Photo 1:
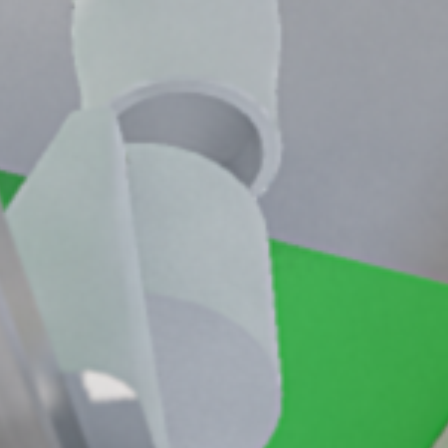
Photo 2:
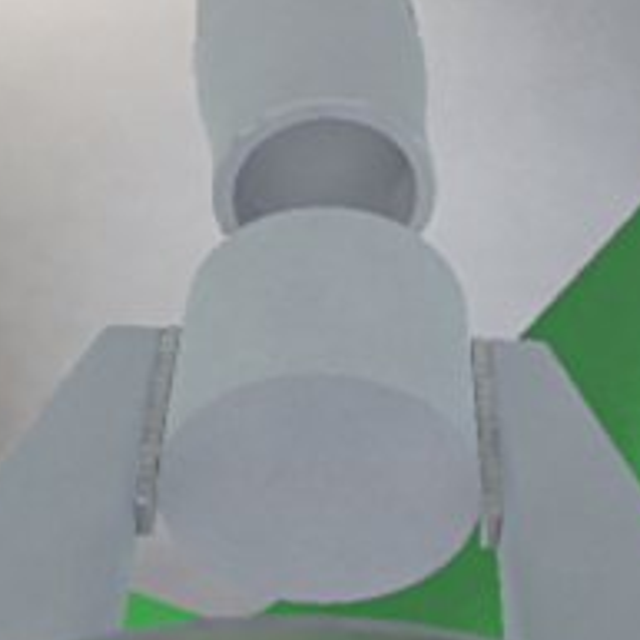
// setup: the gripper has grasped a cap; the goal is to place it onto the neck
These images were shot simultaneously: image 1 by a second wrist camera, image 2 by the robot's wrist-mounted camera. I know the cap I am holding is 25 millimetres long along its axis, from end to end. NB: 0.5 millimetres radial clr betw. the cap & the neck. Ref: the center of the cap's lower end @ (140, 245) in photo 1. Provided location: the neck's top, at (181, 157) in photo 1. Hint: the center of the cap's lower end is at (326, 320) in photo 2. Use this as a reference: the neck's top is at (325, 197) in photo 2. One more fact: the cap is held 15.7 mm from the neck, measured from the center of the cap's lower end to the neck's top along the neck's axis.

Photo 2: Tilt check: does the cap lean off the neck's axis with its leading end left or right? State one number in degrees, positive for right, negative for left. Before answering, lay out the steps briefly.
Leading end at (326, 320)
20 mm back along its center line: (321, 454)
If it were straight, that would be at (340, 453)
The difference has a component of 19.4 px left
At about 10.45 px/mm, that's 19.4 / 10.45 = 1.9 mm
Its rear end leans asin(1.9 / 20) = 5° that way, so its leading end points right
=> +5

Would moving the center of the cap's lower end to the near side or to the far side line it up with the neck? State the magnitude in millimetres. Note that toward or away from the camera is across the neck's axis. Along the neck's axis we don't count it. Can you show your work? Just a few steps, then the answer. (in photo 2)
Photo 2: leading end at (326, 320), neck at (325, 197)
Photo 1: leading end at (140, 245), neck at (181, 157)
Let g be the gap along the axis, d the offset away from photo 2's camera, and s the offset to the right in photo 2
s ≈ -1.5 mm
In photo 2 it looks 13.1 mm out along the axis: 0.57 g + 0.82 d + 0.01 s = 13.1
In photo 1 it looks -5.3 mm across the axis (right is positive): -0.96 d + 0.28 s = -5.3
Solving: g = 15.7 mm, d = 5.1 mm
=> Near side, 5.1 mm

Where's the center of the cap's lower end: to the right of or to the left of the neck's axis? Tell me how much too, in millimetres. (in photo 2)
Left, 1.5 mm

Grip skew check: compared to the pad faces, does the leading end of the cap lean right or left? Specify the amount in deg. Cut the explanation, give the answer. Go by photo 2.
0°

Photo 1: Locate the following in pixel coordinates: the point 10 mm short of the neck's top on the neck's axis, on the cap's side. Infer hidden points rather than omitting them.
(183, 210)

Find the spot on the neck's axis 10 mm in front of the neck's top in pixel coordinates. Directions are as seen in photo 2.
(331, 249)

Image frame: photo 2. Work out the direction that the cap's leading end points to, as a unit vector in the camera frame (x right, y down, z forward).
[0.00, -0.59, 0.81]

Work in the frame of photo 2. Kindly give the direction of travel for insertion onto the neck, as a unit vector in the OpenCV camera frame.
[-0.09, -0.58, 0.81]

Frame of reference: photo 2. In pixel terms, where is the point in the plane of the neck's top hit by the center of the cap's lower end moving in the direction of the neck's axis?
(317, 235)

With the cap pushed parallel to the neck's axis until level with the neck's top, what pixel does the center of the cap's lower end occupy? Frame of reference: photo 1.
(140, 159)

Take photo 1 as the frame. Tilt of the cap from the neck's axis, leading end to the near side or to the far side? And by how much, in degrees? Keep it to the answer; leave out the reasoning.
Far side, 5°

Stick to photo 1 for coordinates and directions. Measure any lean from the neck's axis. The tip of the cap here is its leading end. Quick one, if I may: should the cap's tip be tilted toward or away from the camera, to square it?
Toward
